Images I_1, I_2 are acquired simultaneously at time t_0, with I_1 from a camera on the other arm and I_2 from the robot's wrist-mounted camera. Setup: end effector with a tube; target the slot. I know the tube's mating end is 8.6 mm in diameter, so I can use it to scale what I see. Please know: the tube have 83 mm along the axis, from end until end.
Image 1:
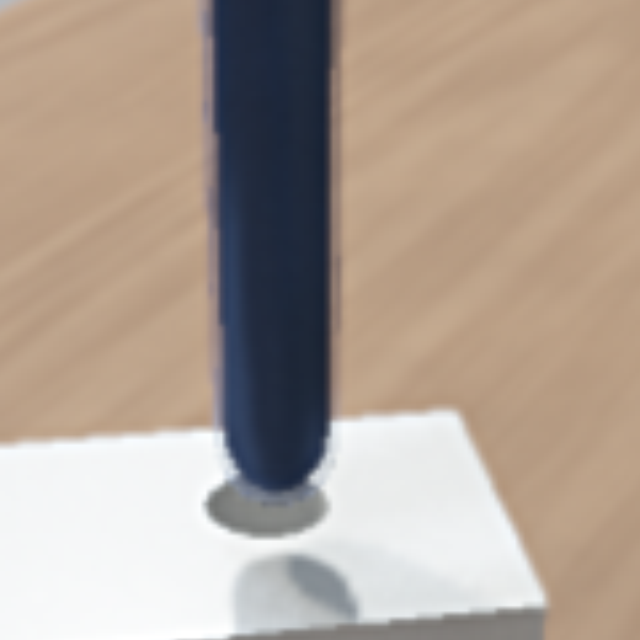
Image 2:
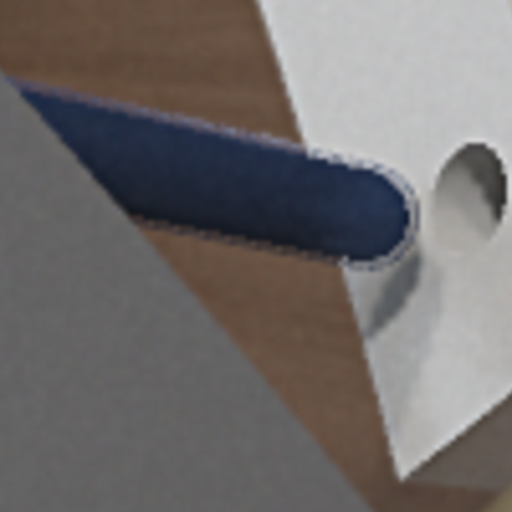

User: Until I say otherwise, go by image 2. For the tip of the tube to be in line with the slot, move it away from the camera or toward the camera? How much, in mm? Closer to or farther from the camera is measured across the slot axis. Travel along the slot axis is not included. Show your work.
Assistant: Image 2: tip at (405, 224), slot at (468, 199)
Image 1: tip at (277, 494), slot at (266, 504)
Let g be the gap along the axis, d the offset away from image 2's camera, and s the offset downward in image 2
s ≈ 3.1 mm
In image 2 it looks 4.7 mm out along the axis: 0.74 g + 0.67 d - 0.01 s = 4.7
In image 1 it looks 0.7 mm out along the axis: 0.85 g - 0.43 d - 0.29 s = 0.7
Solving: g = 3.5 mm, d = 3.2 mm
Answer: Toward, 3.2 mm
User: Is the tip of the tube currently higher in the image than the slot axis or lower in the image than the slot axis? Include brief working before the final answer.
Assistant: Tip at (405, 224), slot at (468, 199)
Gap along the axis ≈ 3.5 mm
Pushed straight in, it lands at (435, 231)
Its miss has a component of 38.1 px down in the image
Scale that way ≈ 12.45 px/mm
Offset = 38.1 / 12.45 = 3.1 mm
Answer: Lower
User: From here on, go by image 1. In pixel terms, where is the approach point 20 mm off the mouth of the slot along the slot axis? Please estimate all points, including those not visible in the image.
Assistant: (263, 248)
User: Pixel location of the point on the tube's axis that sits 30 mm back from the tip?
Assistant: (272, 75)
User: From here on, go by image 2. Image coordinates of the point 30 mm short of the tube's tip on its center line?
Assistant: (103, 159)
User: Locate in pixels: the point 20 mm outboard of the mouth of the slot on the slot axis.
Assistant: (279, 155)
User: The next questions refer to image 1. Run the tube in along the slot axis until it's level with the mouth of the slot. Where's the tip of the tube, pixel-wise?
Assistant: (277, 536)
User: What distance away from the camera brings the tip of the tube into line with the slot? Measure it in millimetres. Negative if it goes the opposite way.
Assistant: 4.3
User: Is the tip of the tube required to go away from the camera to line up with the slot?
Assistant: Yes
